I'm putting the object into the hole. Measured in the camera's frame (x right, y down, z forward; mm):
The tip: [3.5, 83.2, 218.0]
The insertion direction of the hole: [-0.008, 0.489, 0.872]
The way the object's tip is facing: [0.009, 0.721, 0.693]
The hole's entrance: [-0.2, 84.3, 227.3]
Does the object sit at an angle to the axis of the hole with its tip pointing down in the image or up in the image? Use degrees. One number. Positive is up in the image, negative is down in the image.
-17
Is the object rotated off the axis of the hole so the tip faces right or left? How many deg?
1° right
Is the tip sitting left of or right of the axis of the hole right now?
Right
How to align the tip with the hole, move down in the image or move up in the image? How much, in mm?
4 mm up
